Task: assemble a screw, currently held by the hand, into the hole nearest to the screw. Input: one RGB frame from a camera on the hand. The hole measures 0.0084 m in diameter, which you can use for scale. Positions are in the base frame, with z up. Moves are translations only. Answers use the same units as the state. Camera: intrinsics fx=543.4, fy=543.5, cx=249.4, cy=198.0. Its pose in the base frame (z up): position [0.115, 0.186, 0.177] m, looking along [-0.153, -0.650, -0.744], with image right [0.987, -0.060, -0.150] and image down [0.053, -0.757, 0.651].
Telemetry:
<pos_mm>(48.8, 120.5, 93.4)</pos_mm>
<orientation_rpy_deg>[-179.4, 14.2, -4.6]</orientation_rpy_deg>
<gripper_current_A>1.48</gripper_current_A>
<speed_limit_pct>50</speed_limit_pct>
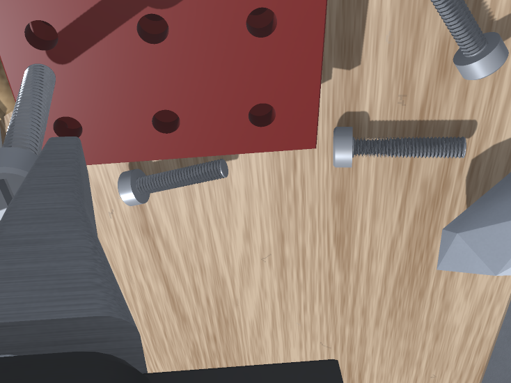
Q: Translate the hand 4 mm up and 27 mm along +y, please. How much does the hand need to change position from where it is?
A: (0.0, 27.0, 4.0)
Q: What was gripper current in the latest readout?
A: 1.48 A
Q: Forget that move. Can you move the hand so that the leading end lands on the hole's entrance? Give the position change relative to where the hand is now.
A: (-0.3, 8.0, -6.9)
